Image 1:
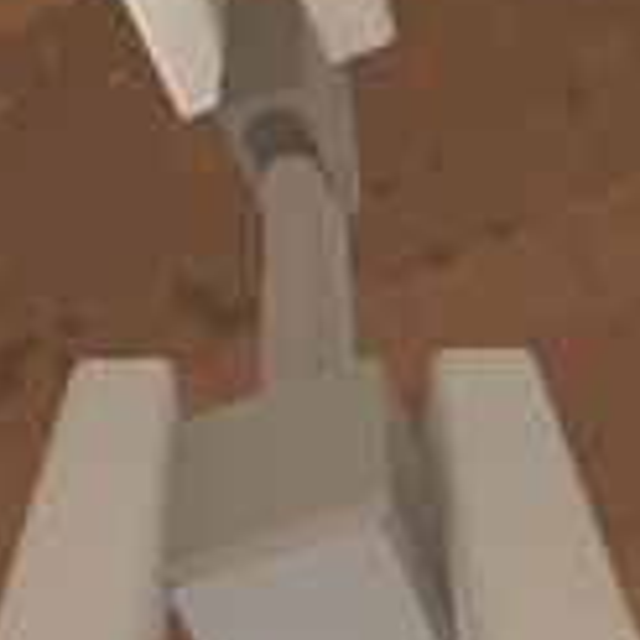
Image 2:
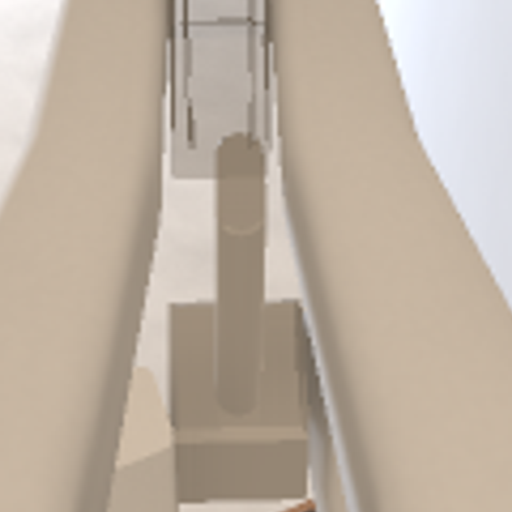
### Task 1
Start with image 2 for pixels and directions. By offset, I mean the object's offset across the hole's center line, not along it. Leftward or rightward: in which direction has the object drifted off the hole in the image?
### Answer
Rightward
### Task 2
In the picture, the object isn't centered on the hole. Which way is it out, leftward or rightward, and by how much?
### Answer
Rightward, 2 mm
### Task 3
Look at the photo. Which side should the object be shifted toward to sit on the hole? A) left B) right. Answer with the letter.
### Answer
A
